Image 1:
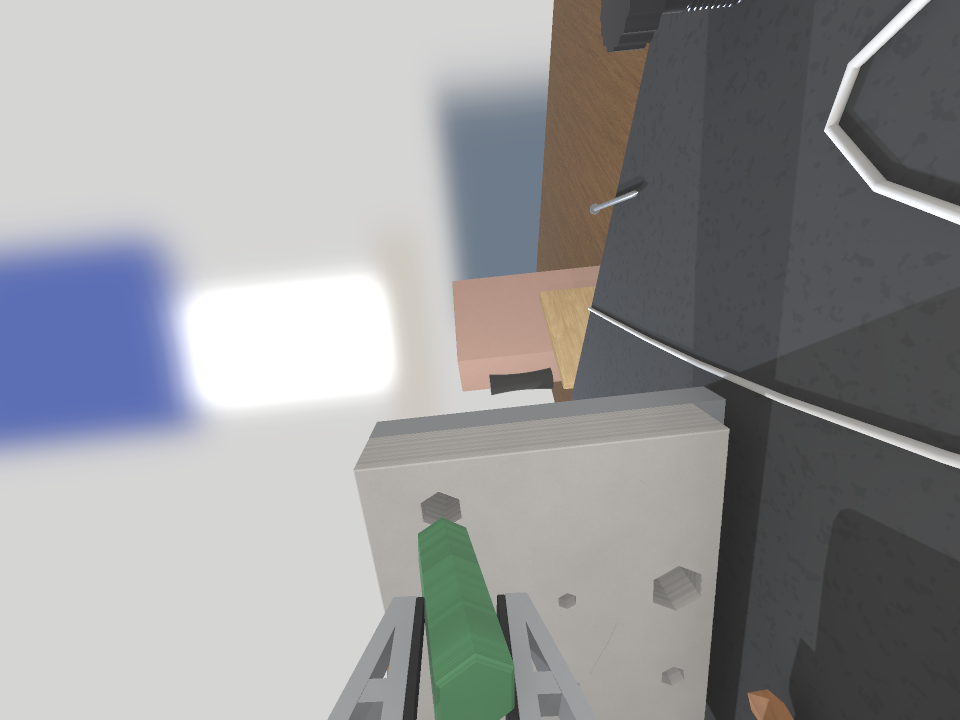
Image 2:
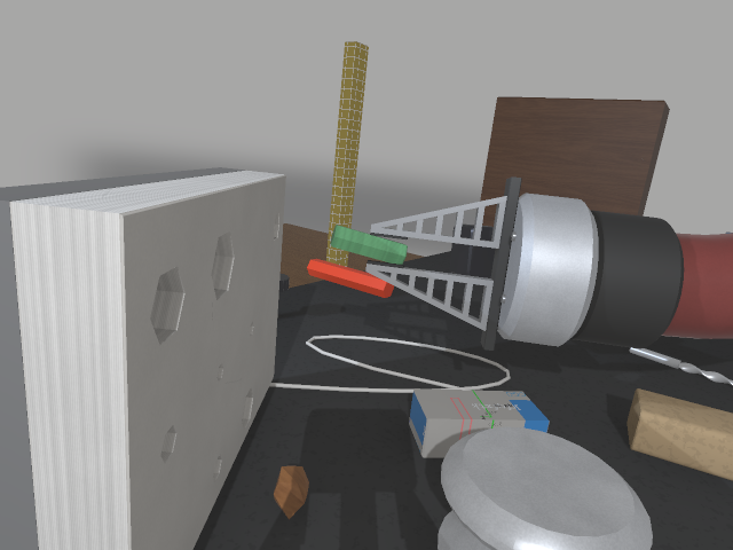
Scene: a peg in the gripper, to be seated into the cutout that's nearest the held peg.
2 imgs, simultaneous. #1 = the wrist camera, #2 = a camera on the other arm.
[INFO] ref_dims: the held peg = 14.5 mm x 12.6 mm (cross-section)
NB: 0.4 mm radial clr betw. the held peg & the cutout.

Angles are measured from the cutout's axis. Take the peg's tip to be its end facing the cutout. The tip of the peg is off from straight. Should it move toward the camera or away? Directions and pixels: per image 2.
away
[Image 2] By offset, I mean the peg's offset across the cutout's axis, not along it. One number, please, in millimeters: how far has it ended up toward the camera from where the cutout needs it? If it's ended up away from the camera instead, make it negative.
-13.5 mm
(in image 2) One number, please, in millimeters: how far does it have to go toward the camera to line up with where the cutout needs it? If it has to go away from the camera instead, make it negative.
+13.5 mm
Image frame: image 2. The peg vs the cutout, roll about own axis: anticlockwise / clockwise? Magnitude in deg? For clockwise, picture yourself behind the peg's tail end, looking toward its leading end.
6.5° clockwise
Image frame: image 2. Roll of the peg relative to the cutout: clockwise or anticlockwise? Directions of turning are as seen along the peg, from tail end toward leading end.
clockwise
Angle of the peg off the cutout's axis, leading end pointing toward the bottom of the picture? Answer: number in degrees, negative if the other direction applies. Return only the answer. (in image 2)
-9.6
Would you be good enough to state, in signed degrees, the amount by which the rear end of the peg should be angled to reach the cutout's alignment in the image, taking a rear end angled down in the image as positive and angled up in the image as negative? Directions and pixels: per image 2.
-9.6°
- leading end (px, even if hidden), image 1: (442,542)
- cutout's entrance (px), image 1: (441,511)
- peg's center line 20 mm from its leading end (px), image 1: (453,594)
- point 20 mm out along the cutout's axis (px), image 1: (437,555)
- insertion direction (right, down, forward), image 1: [-0.04, -0.28, 0.96]
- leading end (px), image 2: (333,235)
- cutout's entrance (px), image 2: (276,226)
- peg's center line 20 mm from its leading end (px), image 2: (366,244)
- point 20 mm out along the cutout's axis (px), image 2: (313,230)
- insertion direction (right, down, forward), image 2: [-0.99, -0.11, 0.00]
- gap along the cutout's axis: 30.1 mm
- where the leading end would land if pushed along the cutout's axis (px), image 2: (281,229)
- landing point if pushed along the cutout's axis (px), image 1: (447,477)
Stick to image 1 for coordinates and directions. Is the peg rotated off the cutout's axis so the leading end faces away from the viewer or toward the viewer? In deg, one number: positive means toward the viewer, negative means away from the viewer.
-11.0
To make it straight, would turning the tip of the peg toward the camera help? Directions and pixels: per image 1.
Yes
